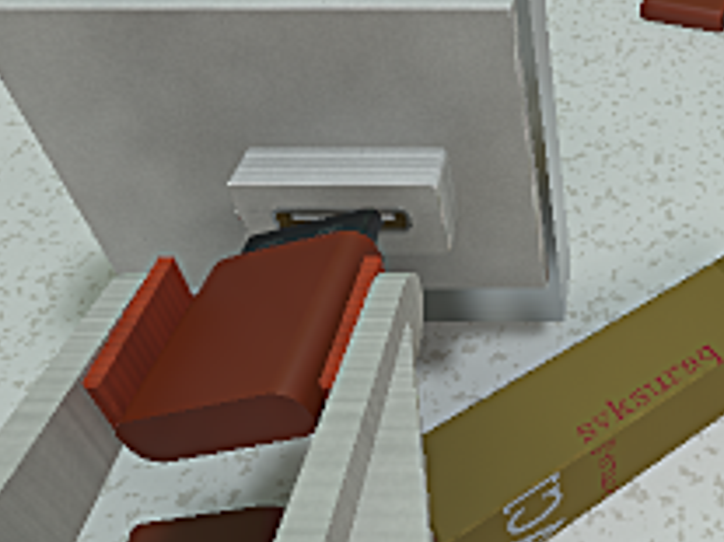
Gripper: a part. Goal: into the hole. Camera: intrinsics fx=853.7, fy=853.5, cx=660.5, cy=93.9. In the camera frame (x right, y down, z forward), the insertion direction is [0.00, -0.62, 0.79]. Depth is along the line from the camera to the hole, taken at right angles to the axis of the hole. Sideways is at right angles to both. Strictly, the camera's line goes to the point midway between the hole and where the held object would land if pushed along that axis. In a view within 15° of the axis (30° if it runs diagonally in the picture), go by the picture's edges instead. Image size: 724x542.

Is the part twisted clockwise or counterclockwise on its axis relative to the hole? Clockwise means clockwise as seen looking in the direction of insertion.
Counterclockwise
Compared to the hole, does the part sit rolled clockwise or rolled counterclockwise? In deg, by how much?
Counterclockwise, 17.7 degrees
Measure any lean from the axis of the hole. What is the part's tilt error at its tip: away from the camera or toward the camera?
The tip is off by 2.4° away from the camera.
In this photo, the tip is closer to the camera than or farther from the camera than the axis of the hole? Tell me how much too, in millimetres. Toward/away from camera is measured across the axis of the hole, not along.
Closer, 13.6 mm
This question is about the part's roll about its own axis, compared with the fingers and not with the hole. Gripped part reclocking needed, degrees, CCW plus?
-17.7°
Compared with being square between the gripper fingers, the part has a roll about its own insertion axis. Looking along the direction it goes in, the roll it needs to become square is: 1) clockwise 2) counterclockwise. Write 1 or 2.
1
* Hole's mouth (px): (342, 220)
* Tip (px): (316, 230)
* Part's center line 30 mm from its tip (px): (236, 387)
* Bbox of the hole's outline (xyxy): [276, 211, 407, 229]
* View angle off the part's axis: 48.4 degrees
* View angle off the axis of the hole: 49.7 degrees
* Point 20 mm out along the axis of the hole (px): (306, 308)
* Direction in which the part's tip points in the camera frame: [0.02, -0.57, 0.82]
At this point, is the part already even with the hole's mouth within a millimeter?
No
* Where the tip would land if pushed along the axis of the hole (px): (343, 166)
